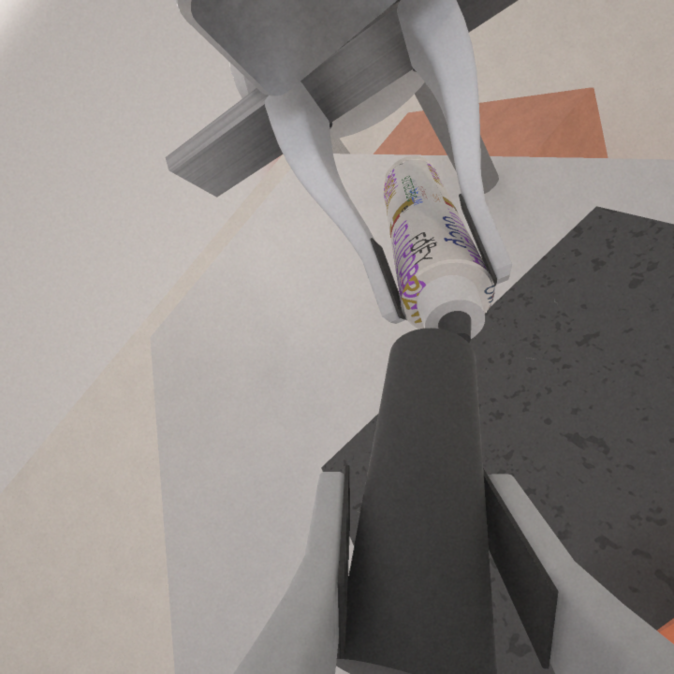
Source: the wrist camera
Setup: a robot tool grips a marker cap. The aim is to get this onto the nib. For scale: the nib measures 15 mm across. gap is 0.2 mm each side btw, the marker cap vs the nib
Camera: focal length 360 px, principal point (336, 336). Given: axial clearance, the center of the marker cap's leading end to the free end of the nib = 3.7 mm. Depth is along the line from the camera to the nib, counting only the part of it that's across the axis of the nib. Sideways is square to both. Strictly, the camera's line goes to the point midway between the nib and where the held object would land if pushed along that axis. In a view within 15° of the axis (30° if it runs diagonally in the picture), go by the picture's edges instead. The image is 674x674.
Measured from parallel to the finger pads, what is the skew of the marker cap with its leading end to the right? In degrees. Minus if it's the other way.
+11

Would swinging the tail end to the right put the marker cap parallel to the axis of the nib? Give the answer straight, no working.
yes
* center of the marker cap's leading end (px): (431, 359)
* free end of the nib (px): (460, 340)
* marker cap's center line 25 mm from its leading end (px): (424, 463)
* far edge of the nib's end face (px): (461, 347)
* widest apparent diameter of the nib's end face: 22 px
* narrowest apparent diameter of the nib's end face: 15 px
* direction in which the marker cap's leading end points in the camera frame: [0.23, -0.65, 0.72]
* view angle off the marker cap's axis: 44°
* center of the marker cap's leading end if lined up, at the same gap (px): (463, 352)
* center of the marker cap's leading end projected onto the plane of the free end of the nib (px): (428, 347)
